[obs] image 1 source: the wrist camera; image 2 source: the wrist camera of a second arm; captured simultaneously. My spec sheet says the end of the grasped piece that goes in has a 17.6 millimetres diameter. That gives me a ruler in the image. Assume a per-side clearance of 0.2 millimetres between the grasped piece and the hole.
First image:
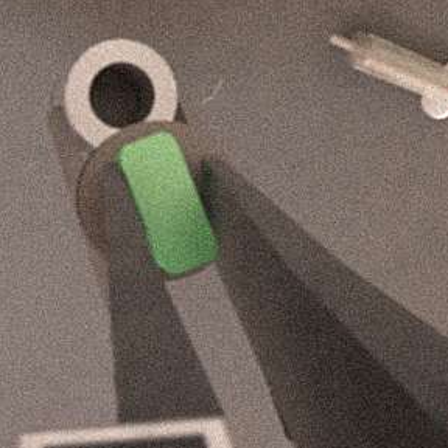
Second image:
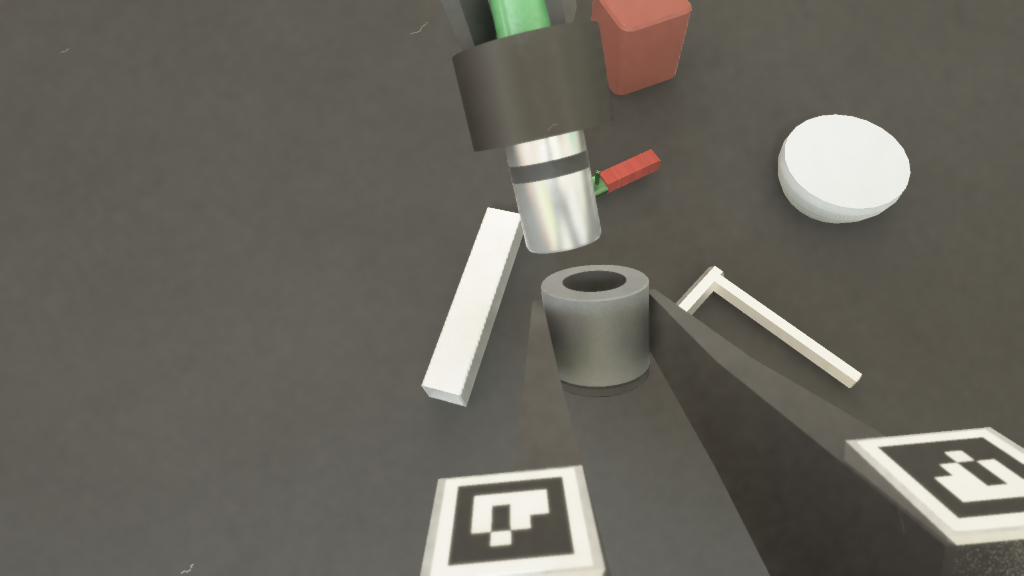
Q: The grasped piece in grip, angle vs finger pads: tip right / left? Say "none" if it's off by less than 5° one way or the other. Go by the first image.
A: none
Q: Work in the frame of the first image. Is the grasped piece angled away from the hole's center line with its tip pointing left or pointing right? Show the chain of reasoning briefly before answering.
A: Tip at [137, 194]
50 mm back along its center line: [164, 201]
If it were straight, that would be at [199, 200]
The difference has a component of 34.6 px left
At about 5.27 px/mm, that's 34.6 / 5.27 = 6.6 mm
Its rear end leans asin(6.6 / 50) = 8° that way, so its tip points right
Final answer: Right
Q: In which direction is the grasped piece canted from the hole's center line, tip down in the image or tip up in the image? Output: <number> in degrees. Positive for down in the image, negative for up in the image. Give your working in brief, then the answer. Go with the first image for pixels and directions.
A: Tip at [137, 194]
50 mm back along its center line: [164, 201]
If it were straight, that would be at [199, 200]
The difference has a component of 1.4 px down in the image
At about 5.41 px/mm, that's 1.4 / 5.41 = 0.3 mm
Its rear end leans asin(0.3 / 50) = 0° that way
Final answer: 0
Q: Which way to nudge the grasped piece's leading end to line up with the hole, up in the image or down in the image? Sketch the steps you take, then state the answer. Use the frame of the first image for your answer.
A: Tip at [137, 194], hole at [121, 95]
Gap along the axis ≈ 18.6 mm
Pushed straight in, it lands at [120, 193]
Its miss has a component of 97.6 px down in the image
Scale that way ≈ 3.79 px/mm
Offset = 97.6 / 3.79 = 25.8 mm
Final answer: Up
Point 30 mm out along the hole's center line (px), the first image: [149, 83]
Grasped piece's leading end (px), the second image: [564, 242]
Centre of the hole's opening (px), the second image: [594, 280]
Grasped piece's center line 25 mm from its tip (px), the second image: [542, 132]
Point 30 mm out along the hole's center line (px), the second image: [589, 173]
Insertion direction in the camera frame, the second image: [0.09, 0.93, 0.34]
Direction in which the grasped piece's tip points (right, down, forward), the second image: [0.21, 0.93, 0.30]
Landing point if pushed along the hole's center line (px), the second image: [569, 315]
